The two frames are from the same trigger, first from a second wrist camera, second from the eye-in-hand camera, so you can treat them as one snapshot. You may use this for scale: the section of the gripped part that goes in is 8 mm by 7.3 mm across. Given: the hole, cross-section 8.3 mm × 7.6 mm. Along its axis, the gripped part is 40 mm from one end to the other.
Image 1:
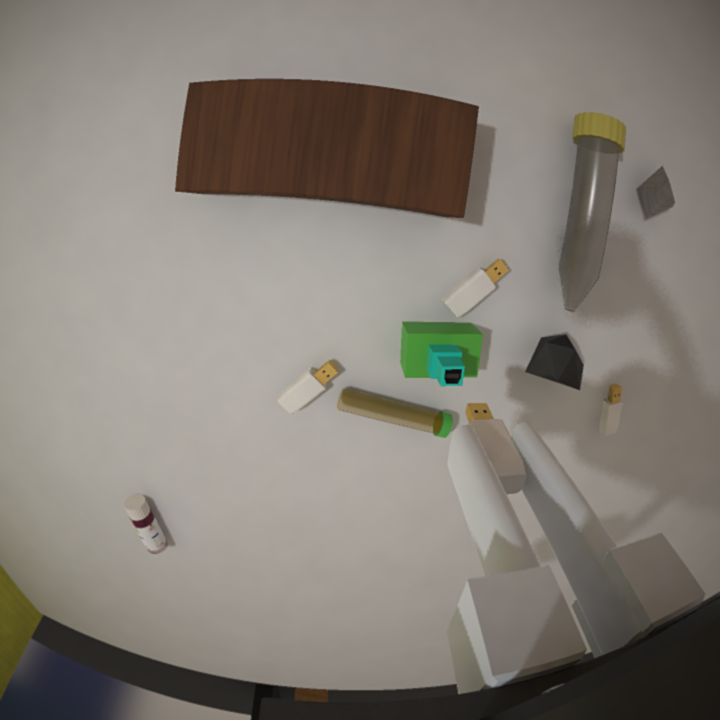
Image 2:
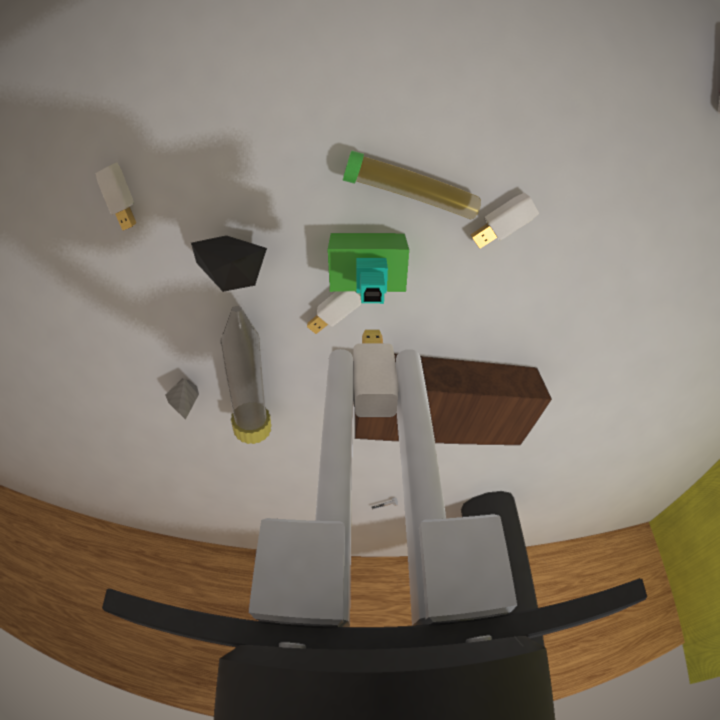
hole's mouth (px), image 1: [452, 376]
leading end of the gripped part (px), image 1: [474, 410]
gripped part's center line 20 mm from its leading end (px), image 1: [489, 444]
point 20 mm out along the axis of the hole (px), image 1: [464, 396]
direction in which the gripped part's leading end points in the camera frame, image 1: [-0.01, -0.49, 0.87]
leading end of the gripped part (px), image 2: [372, 337]
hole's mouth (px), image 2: [372, 294]
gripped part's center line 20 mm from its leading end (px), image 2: [373, 367]
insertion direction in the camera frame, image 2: [0.00, -0.66, 0.75]
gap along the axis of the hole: 32 mm
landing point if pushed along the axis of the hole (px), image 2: [370, 294]
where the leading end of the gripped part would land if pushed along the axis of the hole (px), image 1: [455, 376]
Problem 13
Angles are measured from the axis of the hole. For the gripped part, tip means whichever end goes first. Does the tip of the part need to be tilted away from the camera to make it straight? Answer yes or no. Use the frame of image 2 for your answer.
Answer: no
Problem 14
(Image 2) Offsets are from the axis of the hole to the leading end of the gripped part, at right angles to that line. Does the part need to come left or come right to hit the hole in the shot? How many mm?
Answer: Right, 1 mm
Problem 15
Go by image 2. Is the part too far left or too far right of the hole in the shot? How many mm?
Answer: Left, 1 mm
